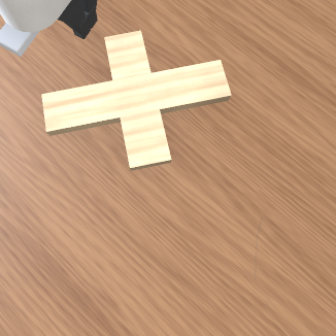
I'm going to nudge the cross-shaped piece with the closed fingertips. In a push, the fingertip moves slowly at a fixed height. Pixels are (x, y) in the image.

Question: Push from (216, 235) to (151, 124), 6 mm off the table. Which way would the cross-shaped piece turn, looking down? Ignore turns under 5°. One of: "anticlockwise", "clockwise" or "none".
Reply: none
